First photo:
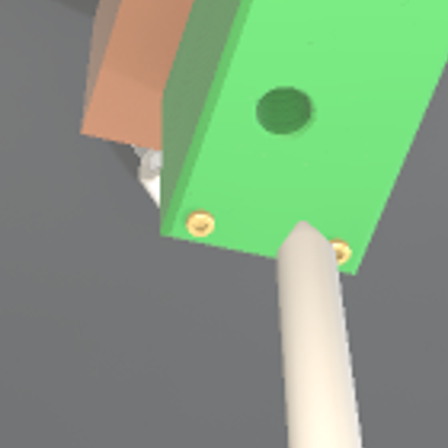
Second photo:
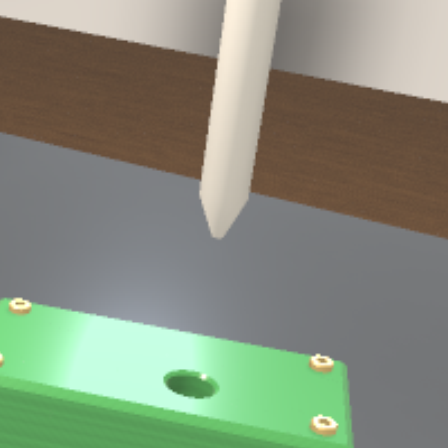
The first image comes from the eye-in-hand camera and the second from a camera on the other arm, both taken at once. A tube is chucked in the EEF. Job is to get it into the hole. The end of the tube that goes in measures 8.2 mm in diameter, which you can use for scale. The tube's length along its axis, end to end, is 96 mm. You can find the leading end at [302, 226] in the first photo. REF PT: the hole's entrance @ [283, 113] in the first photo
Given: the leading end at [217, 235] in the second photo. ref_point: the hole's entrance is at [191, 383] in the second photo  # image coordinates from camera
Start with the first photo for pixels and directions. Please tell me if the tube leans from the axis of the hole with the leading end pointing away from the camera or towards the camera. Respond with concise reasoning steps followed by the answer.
If it were straight, the tube would be seen about 38° from end-on
It's seen about 35° from end-on
Its back end leans 38 - 35 = 3° towards the camera, so its leading end points away from the camera
Answer: away
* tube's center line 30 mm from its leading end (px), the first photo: [317, 373]
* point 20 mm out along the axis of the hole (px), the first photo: [293, 189]
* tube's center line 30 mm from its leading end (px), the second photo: [244, 62]
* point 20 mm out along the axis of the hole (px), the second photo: [210, 286]
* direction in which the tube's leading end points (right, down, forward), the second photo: [-0.03, 0.87, 0.50]
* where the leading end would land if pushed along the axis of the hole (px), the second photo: [188, 381]
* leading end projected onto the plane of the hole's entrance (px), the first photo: [287, 111]
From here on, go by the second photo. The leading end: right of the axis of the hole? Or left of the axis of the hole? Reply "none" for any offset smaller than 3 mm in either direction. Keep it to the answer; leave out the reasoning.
none
